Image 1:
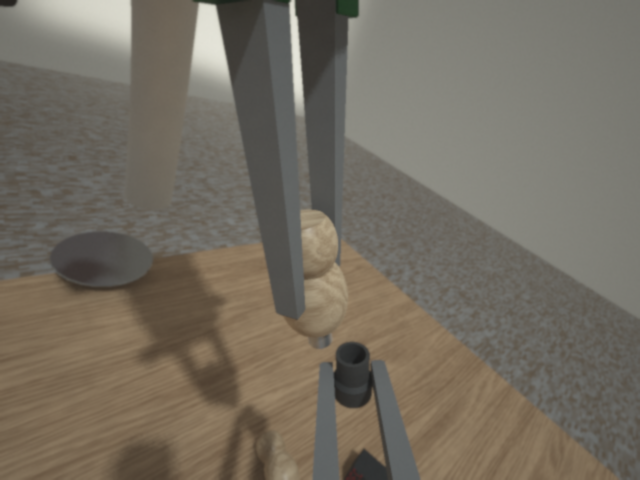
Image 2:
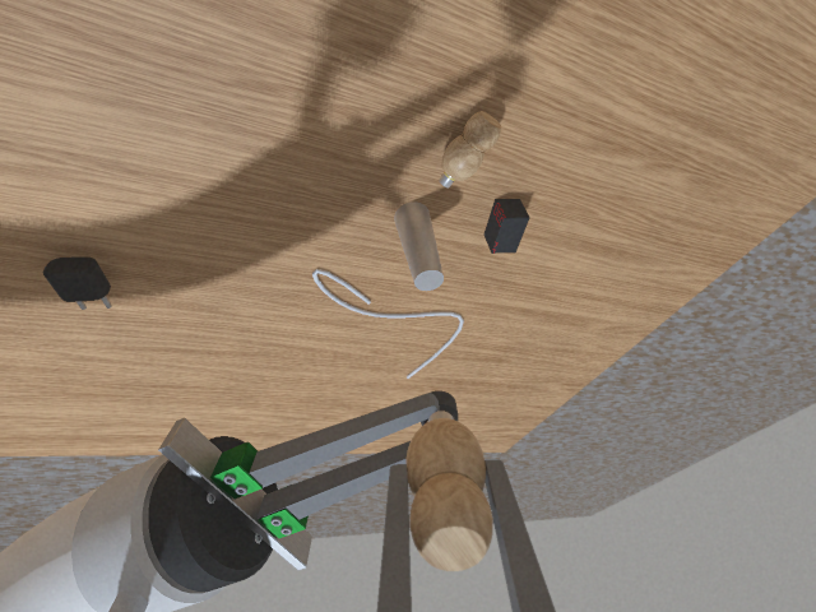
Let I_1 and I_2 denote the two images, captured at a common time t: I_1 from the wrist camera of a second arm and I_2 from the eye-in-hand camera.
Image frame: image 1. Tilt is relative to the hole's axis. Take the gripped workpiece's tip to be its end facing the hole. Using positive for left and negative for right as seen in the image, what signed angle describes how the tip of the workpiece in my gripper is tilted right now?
-5°
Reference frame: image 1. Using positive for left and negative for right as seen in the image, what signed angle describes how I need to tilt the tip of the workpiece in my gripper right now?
5°
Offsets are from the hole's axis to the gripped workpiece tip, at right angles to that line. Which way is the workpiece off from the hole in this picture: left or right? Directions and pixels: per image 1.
left
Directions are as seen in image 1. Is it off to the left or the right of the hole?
left
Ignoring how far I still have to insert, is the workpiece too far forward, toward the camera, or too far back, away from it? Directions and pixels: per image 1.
It's too far back.
